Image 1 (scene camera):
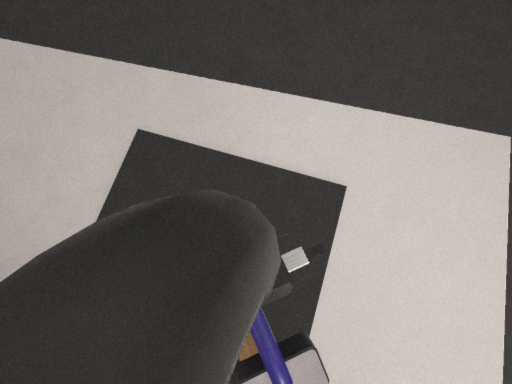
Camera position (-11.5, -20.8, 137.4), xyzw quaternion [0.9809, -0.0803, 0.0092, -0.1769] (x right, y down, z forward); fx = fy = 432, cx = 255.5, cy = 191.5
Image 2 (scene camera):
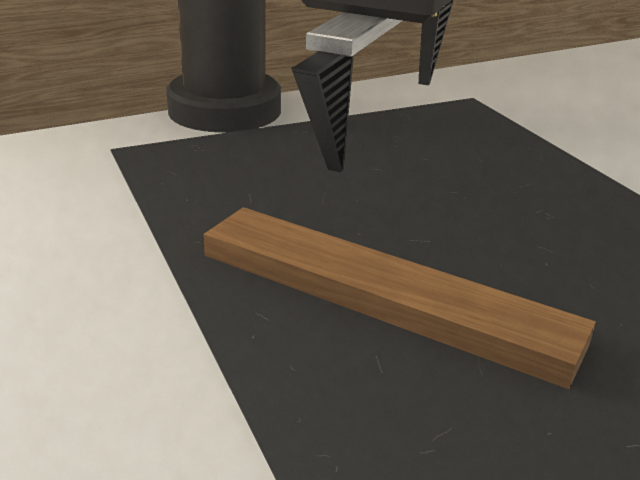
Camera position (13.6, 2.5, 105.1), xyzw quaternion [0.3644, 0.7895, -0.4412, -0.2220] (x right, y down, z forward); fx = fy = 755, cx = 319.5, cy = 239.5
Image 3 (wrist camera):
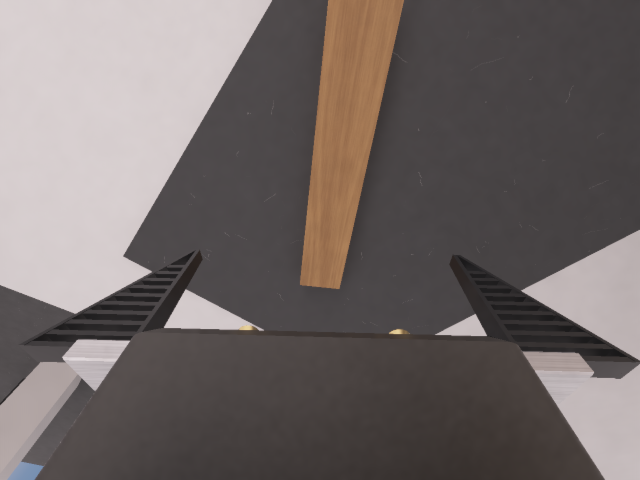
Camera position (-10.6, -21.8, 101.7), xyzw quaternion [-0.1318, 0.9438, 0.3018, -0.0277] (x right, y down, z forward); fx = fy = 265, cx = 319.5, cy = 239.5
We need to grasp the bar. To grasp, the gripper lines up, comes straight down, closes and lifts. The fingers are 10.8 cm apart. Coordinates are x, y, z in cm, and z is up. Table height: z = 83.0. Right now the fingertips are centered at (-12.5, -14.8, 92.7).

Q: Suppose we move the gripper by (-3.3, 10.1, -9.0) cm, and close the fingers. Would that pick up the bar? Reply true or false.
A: false

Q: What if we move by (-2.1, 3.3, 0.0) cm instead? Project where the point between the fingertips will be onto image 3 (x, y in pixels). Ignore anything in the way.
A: (346, 313)

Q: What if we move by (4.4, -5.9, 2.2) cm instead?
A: (204, 72)
